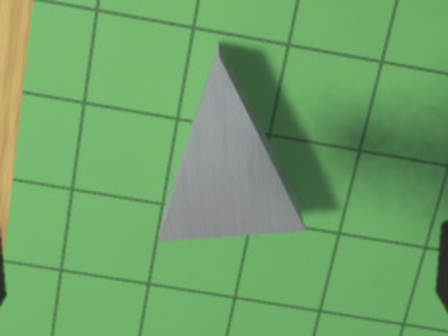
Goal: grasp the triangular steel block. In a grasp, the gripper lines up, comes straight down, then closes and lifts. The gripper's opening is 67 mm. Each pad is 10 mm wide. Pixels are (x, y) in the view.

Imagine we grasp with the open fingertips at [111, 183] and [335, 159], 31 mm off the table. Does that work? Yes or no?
No
